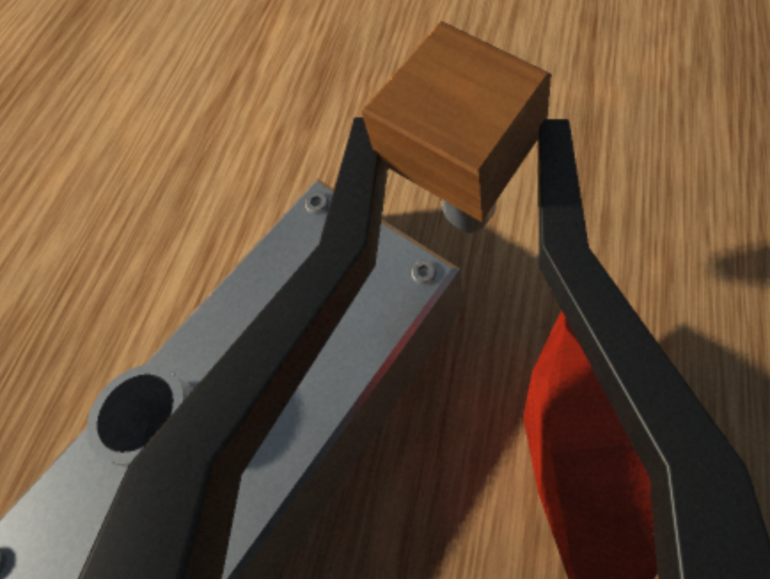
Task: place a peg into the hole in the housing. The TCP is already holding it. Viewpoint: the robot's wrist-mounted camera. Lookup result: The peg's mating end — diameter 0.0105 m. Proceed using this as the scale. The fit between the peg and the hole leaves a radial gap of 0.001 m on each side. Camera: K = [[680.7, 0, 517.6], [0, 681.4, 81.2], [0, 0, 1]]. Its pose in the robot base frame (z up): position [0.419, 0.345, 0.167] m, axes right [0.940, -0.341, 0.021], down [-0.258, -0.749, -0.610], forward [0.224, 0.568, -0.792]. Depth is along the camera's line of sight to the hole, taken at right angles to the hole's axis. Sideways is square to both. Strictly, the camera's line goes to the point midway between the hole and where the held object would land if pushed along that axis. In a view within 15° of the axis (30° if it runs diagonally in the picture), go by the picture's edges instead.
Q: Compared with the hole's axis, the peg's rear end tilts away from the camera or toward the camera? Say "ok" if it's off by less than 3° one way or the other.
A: ok

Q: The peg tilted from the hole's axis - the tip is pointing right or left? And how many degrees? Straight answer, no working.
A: Right, 1°

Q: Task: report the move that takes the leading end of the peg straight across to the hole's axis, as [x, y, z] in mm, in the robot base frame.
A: [-65.4, -13.7, 0.0]

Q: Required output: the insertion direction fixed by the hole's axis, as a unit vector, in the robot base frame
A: [0.00, 0.00, -1.00]

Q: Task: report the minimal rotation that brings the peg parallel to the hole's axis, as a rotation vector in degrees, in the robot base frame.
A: [-2, 1, 0]

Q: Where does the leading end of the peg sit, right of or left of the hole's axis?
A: Right

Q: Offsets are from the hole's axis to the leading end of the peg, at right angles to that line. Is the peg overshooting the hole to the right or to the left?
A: right

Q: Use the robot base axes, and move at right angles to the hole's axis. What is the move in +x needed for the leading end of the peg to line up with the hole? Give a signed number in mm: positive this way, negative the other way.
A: -65.4

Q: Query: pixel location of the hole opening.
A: (135, 412)

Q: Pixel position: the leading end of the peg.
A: (470, 217)

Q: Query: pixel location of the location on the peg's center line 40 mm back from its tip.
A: (459, 107)

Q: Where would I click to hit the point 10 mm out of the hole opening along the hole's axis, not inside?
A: (109, 398)

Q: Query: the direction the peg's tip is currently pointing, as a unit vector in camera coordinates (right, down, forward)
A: [-0.01, 0.58, 0.81]

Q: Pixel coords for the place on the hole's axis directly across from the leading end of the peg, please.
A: (123, 405)

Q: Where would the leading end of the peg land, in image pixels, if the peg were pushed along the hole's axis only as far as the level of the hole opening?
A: (471, 227)

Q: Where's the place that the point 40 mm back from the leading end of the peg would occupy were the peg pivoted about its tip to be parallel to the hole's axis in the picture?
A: (462, 100)
